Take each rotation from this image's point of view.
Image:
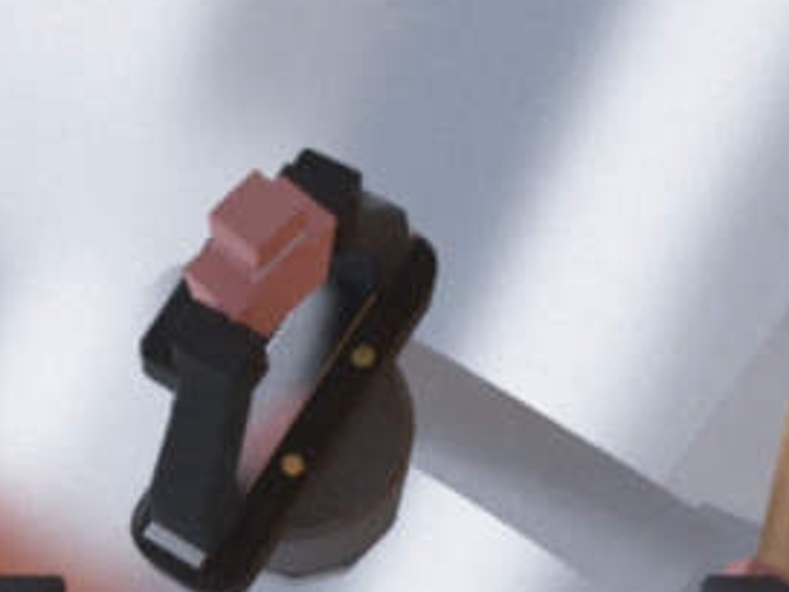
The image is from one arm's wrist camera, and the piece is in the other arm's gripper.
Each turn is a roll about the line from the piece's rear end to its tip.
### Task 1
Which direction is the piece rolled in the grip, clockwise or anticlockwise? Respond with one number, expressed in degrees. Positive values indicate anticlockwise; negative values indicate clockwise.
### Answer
-13
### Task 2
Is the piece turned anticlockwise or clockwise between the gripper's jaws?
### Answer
clockwise
